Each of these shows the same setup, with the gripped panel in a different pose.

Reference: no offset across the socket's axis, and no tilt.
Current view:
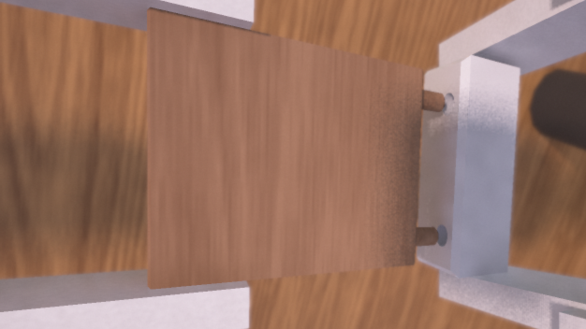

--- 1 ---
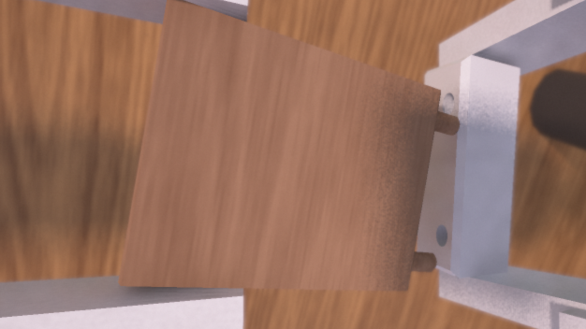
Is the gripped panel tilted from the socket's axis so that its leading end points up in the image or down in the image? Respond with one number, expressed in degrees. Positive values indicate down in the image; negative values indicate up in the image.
+8
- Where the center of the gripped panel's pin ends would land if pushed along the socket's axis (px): (453, 194)

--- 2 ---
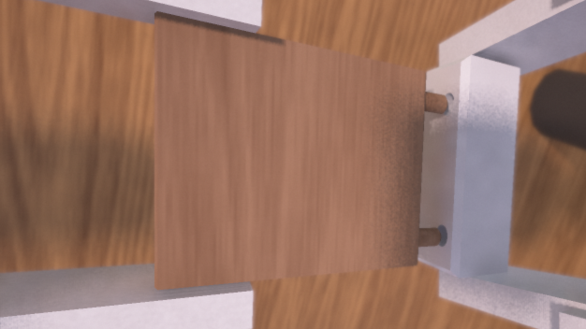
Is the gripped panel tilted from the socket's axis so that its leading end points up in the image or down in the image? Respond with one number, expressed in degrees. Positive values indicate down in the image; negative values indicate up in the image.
0
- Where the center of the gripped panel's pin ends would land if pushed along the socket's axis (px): (444, 171)
